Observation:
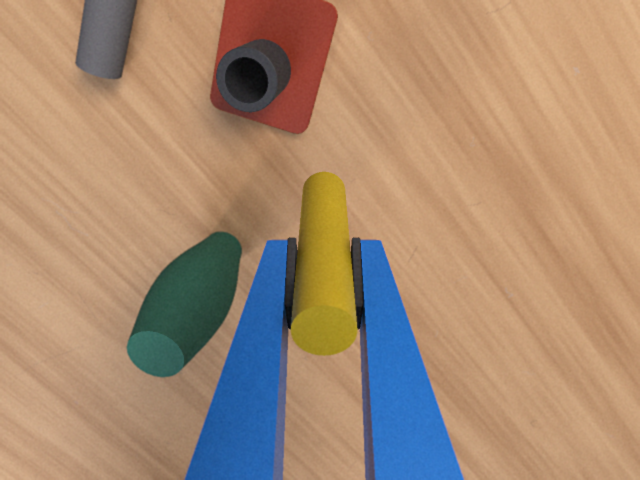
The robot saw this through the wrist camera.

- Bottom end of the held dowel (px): (324, 191)
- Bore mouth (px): (246, 80)
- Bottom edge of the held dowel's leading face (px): (323, 210)
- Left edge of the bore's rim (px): (224, 80)
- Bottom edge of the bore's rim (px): (248, 103)
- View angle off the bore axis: 19°
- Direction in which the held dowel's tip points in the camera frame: [0.00, -0.53, 0.85]
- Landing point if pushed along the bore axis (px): (336, 152)
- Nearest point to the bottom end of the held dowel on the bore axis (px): (211, 104)
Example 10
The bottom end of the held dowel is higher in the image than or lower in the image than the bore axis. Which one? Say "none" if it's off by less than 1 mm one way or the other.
Lower
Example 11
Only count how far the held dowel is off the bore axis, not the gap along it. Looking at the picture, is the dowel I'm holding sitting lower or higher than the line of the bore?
lower
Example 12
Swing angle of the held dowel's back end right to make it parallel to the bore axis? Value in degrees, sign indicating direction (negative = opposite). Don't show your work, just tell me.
-7
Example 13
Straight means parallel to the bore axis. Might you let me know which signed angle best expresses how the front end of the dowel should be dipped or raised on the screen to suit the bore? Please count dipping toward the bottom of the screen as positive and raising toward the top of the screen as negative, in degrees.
+4°
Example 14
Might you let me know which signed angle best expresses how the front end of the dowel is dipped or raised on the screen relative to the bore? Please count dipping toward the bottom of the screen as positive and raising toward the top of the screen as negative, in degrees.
-4°
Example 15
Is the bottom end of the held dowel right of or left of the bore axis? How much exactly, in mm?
Right, 33.9 mm
